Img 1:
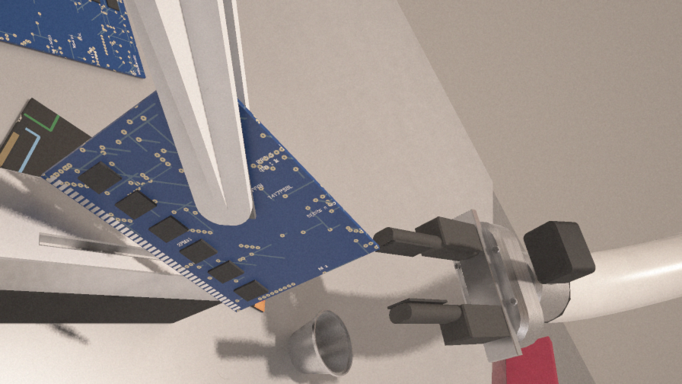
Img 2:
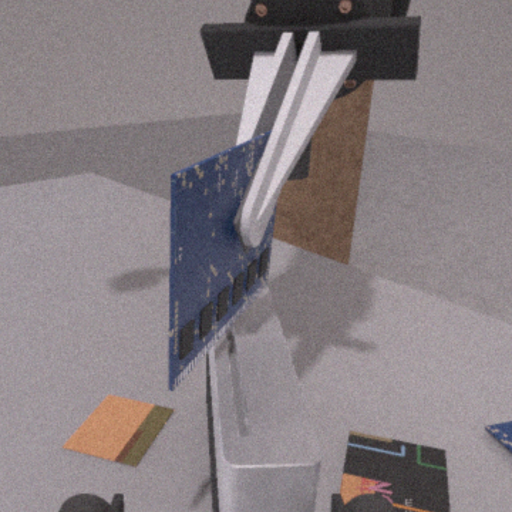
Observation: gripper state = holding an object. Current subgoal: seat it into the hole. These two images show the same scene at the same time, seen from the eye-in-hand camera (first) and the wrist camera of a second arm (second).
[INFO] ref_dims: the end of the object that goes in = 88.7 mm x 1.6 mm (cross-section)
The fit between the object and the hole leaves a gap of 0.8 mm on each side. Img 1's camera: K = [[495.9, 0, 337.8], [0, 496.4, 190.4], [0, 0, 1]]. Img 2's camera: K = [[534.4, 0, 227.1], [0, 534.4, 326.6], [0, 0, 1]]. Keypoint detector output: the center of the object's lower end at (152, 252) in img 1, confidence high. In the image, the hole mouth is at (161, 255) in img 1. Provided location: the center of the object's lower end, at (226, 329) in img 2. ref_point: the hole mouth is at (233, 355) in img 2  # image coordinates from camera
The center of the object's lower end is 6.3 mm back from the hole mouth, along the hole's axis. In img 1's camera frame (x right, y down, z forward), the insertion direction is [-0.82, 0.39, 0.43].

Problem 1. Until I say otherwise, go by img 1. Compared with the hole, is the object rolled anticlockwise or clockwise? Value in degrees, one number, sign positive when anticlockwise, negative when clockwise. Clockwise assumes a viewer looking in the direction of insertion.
-27.4
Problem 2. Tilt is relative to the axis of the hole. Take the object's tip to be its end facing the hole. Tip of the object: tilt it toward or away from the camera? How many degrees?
Away, 2.7°
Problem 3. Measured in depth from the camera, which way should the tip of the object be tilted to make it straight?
Away from the camera
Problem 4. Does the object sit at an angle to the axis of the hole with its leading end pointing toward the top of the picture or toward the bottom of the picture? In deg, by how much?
down, 1.3°
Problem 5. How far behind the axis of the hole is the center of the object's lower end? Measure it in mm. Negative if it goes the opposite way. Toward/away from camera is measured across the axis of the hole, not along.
-9.3
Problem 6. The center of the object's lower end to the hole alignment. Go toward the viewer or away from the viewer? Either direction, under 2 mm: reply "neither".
away
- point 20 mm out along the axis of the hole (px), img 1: (197, 237)
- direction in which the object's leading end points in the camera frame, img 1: [-0.82, 0.42, 0.39]
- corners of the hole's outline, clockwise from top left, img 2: (222, 303), (229, 303), (250, 433), (239, 433)
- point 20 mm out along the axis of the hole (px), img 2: (234, 308)
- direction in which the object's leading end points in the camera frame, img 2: [-0.07, 0.86, 0.51]
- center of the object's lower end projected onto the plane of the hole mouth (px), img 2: (225, 343)
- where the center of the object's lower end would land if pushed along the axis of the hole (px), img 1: (140, 258)
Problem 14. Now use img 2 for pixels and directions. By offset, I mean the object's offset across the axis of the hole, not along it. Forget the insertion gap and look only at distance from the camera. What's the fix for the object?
Move it toward the camera.
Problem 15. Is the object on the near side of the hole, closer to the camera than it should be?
No
